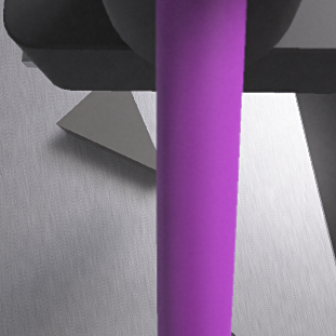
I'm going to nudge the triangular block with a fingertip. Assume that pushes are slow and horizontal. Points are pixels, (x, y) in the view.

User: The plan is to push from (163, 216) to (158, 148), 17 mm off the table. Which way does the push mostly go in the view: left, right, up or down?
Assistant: up

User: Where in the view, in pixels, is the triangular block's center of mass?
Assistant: (117, 125)

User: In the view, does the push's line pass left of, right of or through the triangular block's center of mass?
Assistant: Right of it

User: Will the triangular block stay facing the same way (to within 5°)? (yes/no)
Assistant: no
